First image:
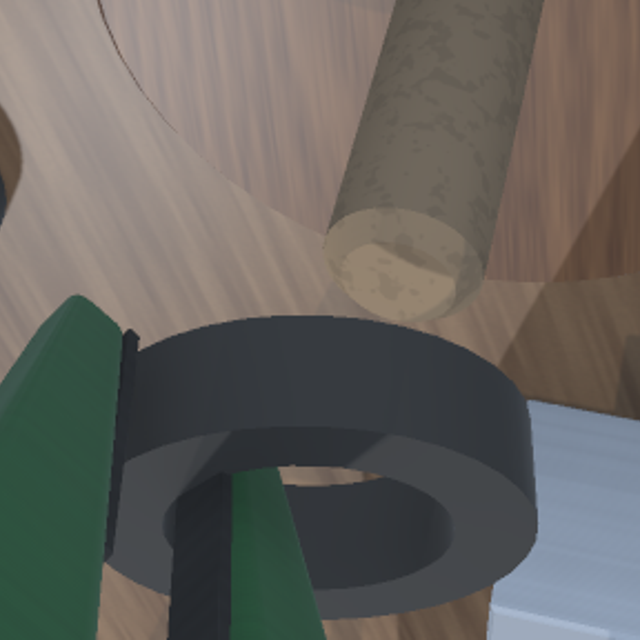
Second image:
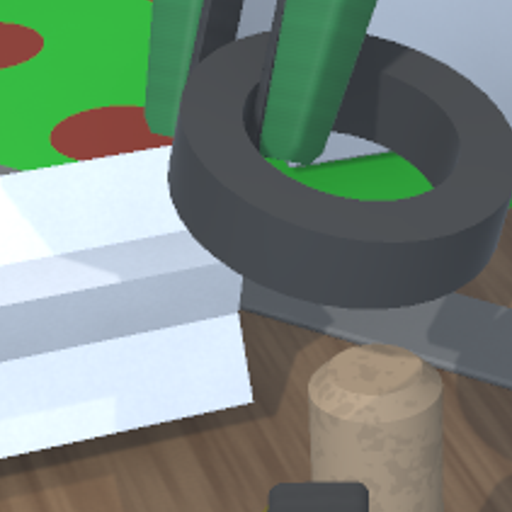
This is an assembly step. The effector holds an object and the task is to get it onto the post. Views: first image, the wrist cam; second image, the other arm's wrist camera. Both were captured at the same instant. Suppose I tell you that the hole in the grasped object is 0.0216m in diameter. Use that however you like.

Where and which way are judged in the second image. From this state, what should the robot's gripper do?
Swing the object's rear end 12.3 degrees to the left and 10.6 degrees away from the viewer, pivoting on its leading end. Move the object 3 mm to the right and 3 mm toward the viewer. Then slide it straight on.
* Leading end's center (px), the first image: (308, 423)
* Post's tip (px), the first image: (397, 282)
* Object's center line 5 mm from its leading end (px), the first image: (308, 484)
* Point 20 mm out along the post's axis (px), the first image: (348, 476)
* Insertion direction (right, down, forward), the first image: [0.26, -0.63, 0.73]
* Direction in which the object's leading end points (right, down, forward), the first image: [0.04, -0.77, 0.63]
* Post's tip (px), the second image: (375, 369)
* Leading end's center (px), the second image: (335, 197)
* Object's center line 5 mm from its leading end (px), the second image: (345, 158)
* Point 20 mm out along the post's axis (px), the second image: (370, 197)
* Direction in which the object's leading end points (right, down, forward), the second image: [-0.25, 0.77, 0.59]
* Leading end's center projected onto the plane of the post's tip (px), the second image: (340, 352)
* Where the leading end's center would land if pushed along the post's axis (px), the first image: (357, 249)

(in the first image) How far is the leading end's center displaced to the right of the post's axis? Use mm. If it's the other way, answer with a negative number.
-4

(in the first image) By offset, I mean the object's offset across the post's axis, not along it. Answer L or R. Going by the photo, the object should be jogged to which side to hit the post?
R

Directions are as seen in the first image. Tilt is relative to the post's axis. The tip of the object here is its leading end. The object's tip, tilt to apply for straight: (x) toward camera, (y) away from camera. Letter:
y

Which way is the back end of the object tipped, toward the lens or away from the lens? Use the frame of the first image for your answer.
Away from the lens
